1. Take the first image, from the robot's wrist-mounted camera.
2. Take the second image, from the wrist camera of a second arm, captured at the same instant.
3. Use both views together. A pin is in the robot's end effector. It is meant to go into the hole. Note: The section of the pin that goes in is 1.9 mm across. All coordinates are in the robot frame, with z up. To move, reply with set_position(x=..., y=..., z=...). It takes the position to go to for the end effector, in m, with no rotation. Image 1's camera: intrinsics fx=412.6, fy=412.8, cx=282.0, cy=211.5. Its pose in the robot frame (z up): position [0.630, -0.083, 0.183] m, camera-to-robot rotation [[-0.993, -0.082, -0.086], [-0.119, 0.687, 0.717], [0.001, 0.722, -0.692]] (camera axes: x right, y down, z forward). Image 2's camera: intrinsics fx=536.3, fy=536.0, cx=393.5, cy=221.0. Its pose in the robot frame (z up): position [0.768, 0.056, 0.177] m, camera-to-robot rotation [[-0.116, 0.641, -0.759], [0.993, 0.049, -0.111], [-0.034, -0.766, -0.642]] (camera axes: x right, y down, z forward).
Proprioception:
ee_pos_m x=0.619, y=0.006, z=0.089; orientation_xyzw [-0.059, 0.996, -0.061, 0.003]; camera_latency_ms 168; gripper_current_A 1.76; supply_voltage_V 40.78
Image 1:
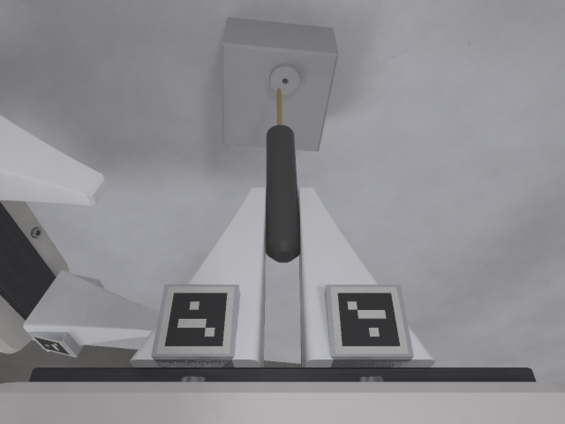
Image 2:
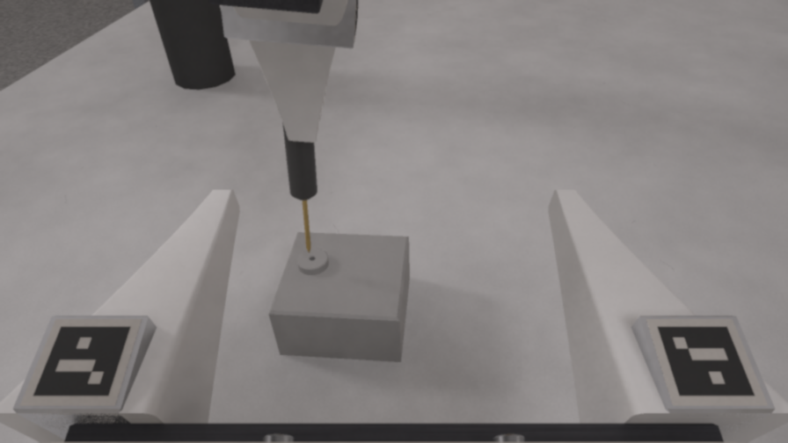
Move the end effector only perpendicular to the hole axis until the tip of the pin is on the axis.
set_position(x=0.616, y=0.006, z=0.089)
